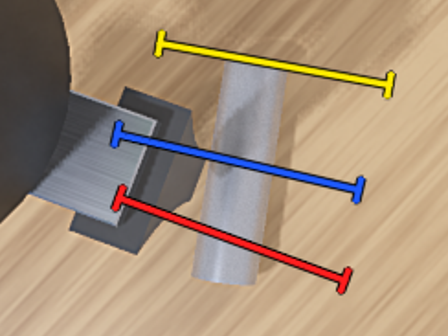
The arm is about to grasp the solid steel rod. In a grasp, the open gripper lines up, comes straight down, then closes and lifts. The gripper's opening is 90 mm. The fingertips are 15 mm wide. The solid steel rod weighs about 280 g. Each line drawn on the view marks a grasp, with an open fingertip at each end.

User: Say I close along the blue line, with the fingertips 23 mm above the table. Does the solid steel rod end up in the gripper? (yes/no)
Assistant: no
